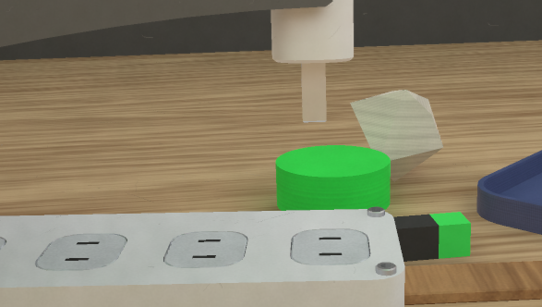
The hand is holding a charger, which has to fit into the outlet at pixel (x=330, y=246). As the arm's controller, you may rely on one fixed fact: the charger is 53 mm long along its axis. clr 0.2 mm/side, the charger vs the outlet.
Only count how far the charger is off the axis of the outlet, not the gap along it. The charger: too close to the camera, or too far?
Too close
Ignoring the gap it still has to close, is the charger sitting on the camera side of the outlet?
Yes
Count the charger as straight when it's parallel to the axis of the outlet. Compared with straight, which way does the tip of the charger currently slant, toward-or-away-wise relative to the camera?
Toward the camera
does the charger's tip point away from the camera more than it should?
no
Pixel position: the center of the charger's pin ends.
[314, 118]
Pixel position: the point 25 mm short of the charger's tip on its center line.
[312, 25]
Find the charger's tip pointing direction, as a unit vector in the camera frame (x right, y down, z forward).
[0.02, 0.99, 0.16]
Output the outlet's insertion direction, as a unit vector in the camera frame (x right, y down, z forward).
[0.01, 0.97, 0.25]
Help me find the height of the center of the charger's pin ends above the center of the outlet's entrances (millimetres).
42.2 mm
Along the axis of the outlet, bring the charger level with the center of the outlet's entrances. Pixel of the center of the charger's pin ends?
[317, 263]
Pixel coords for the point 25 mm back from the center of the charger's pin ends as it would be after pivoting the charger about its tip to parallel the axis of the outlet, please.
[312, 26]
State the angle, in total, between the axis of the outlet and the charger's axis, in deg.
5 degrees
